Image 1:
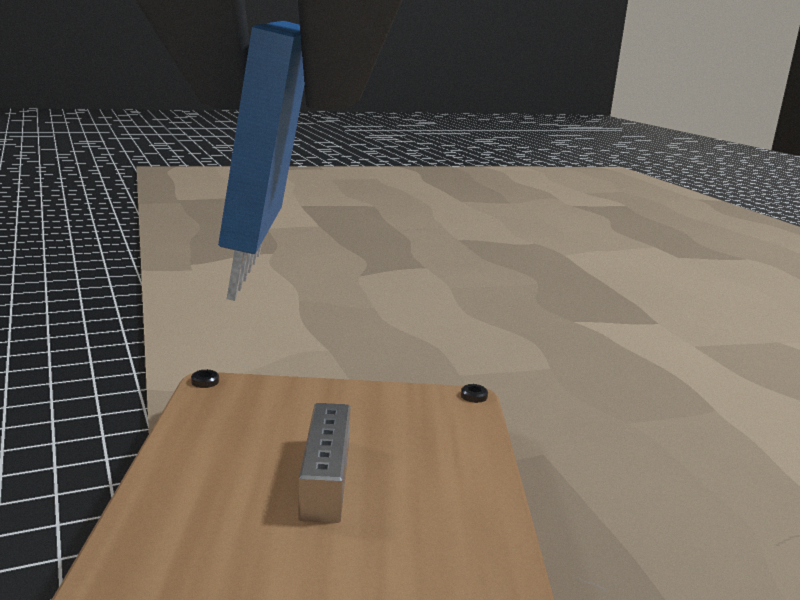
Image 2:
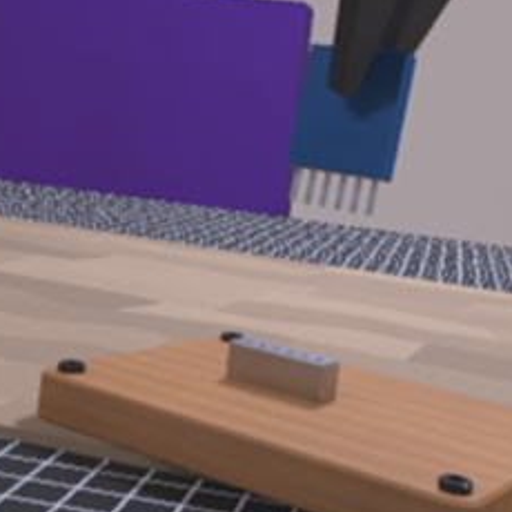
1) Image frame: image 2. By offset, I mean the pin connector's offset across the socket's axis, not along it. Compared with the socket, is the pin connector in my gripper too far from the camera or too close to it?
It's too close to the camera.

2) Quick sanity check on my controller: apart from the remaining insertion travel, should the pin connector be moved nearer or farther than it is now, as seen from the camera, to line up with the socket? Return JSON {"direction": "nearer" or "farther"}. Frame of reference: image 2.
{"direction": "farther"}

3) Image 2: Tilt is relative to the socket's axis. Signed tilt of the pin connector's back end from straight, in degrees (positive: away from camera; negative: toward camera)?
+8°

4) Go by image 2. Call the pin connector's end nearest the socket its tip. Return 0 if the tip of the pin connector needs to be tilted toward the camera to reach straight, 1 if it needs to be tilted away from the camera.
1

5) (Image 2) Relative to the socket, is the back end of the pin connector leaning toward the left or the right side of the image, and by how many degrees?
Toward the right side, 6 degrees

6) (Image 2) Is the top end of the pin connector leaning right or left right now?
Right

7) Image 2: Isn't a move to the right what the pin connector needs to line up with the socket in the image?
No

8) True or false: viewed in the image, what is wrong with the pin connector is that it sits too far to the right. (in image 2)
True

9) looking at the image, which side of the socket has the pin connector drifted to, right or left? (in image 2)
right
